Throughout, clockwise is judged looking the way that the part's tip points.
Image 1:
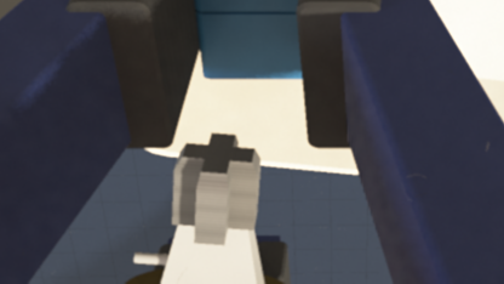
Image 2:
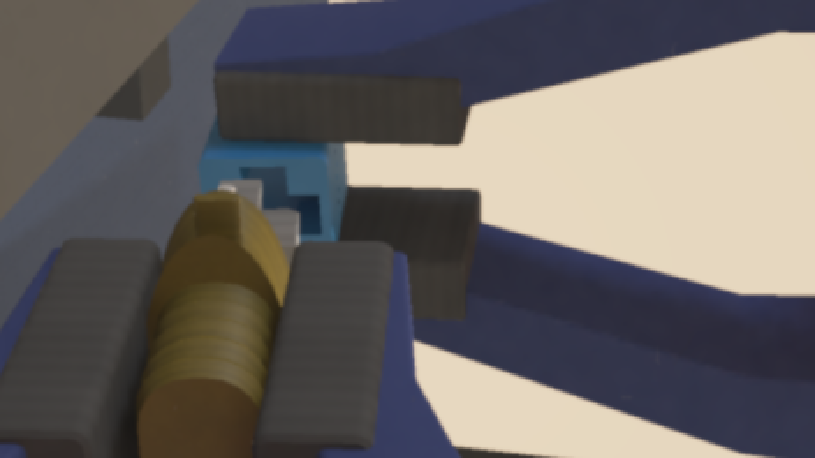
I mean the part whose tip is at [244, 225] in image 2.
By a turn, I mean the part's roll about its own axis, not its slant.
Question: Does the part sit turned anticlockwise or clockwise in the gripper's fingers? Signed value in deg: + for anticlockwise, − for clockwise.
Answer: 0

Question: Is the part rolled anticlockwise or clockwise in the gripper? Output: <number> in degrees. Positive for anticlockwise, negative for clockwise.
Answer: 0
